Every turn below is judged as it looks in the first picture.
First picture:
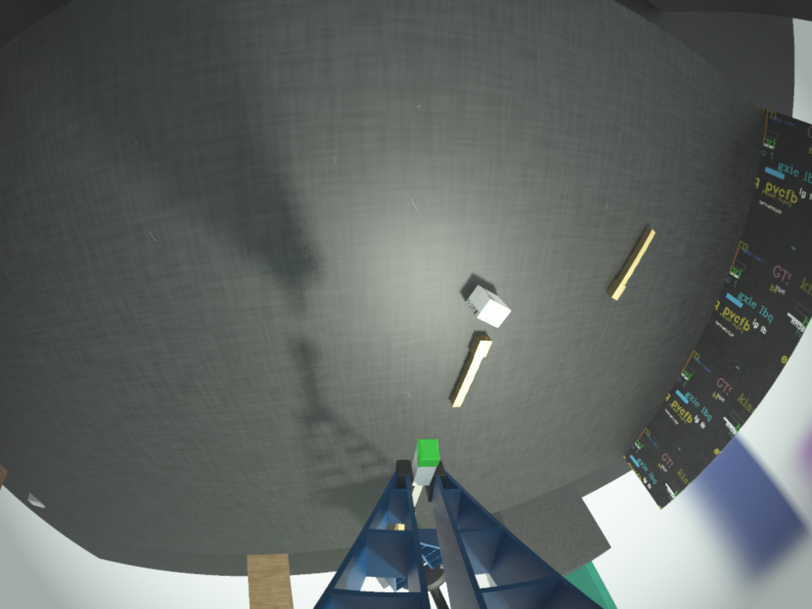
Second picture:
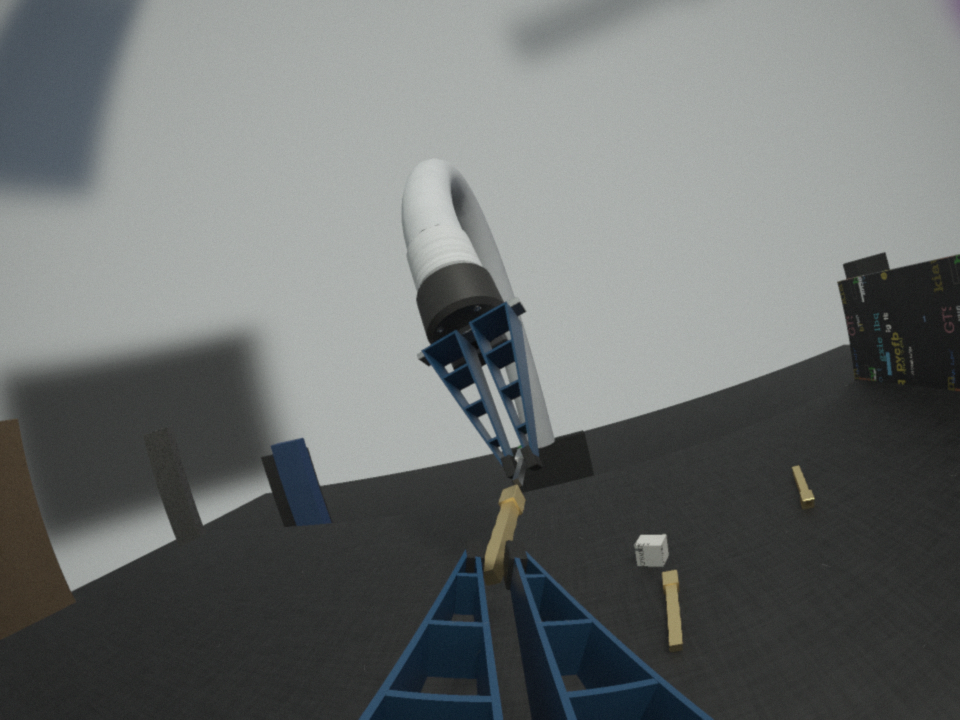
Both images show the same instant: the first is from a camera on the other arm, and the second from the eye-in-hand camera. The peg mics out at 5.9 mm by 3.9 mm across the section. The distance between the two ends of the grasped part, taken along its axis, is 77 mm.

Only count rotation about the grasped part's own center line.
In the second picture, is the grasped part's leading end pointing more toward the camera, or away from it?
Away
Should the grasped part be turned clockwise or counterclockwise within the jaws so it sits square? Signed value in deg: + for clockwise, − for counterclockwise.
-32.3
